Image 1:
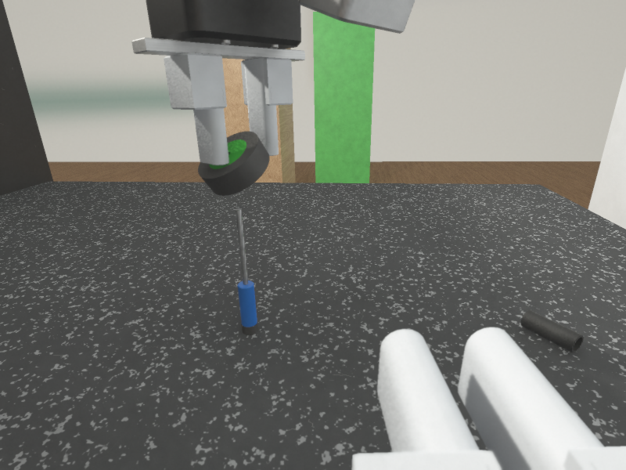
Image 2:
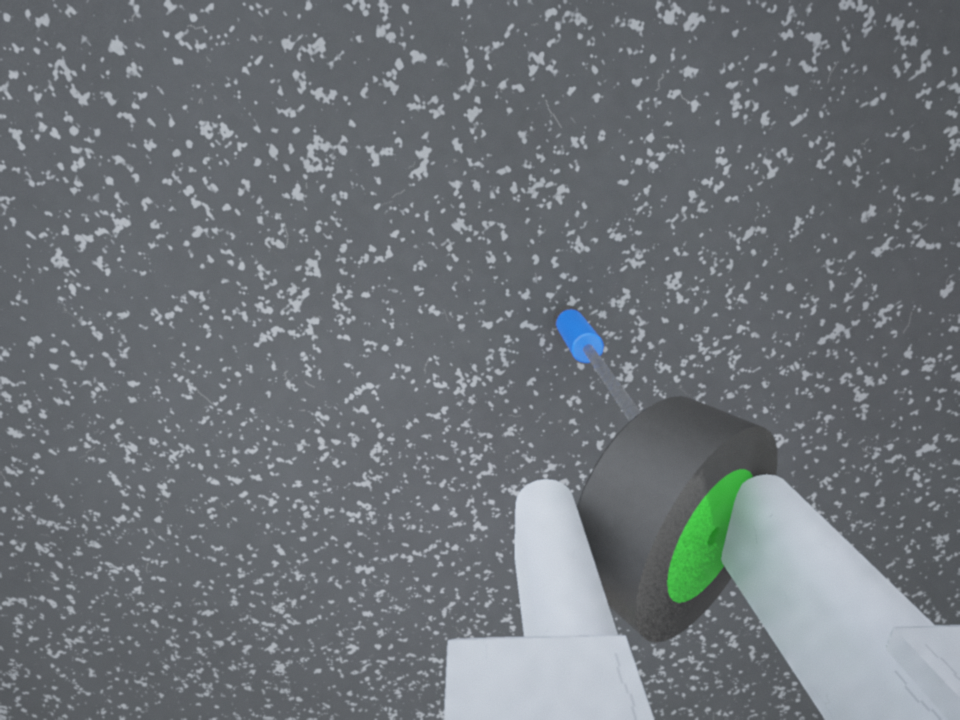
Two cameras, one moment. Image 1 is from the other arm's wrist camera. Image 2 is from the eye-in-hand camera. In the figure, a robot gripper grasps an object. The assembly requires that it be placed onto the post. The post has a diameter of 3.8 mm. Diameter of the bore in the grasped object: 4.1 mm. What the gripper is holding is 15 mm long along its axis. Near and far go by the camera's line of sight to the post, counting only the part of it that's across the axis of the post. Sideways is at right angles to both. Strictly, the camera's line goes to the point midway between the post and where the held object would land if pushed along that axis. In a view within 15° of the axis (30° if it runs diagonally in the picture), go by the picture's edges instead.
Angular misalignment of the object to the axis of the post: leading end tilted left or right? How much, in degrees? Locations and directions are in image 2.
left, 28°
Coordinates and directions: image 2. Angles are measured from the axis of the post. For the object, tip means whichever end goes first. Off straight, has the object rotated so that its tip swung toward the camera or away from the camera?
Toward the camera
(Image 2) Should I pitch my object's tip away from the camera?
Yes.
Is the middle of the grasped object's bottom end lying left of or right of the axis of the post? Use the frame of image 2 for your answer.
left
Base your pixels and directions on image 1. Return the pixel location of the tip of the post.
(238, 209)
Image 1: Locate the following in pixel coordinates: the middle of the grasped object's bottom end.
(240, 172)
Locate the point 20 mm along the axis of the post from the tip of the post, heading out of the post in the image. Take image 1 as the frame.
(235, 179)
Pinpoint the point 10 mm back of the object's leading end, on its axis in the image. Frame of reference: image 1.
(232, 160)
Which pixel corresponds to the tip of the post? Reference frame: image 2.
(640, 424)
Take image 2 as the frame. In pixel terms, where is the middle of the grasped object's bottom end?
(643, 493)
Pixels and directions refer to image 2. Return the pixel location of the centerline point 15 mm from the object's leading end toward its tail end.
(711, 535)
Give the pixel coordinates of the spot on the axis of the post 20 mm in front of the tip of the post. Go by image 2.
(672, 470)
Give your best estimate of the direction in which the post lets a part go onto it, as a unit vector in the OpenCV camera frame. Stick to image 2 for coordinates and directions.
[-0.02, -0.36, 0.93]
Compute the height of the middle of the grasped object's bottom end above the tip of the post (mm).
23 mm
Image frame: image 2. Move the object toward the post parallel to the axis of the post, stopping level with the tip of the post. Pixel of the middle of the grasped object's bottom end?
(611, 436)
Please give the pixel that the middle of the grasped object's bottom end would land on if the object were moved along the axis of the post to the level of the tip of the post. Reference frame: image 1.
(243, 205)
